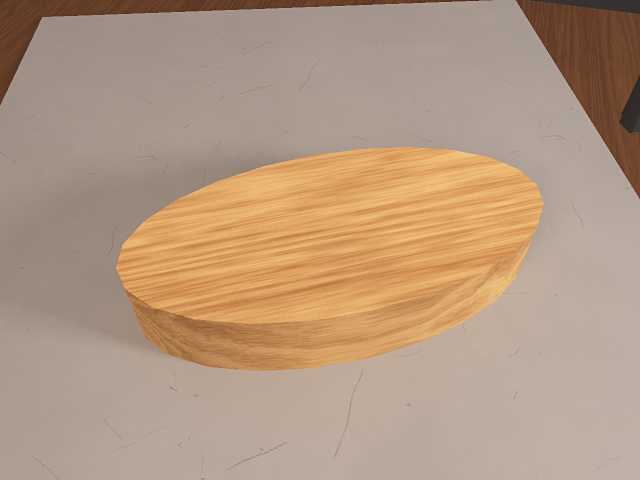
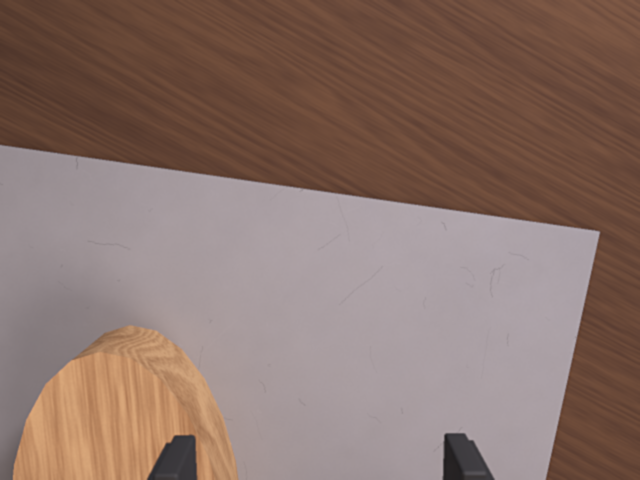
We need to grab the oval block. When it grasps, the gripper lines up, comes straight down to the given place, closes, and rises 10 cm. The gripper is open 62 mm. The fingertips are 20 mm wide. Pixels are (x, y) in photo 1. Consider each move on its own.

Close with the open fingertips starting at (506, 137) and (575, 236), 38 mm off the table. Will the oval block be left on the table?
Yes

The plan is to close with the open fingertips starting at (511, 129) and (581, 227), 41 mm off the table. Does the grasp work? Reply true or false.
false
